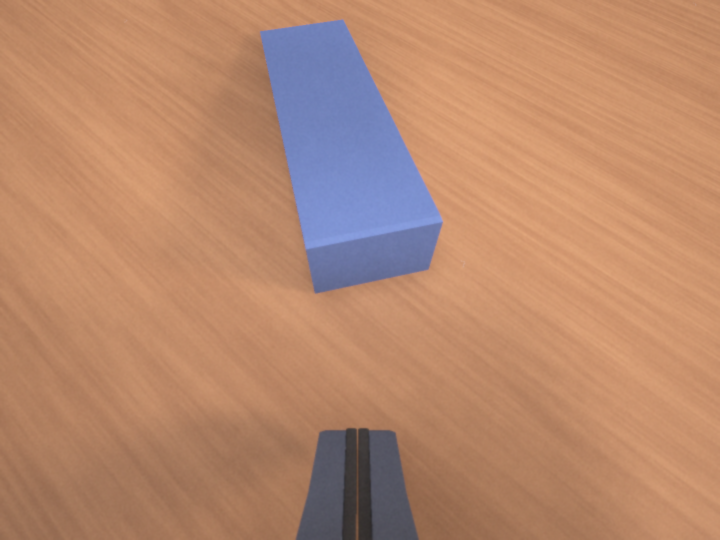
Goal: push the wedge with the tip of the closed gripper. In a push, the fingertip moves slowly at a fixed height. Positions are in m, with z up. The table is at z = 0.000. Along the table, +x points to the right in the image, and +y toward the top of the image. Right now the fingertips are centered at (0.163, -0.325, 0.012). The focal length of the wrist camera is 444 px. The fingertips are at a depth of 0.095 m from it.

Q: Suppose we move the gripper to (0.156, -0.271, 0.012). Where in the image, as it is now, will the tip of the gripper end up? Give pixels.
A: (334, 229)

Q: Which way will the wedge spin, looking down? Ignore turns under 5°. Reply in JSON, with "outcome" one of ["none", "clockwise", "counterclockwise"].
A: {"outcome": "none"}

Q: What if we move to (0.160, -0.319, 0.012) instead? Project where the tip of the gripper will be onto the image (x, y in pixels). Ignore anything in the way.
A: (347, 413)
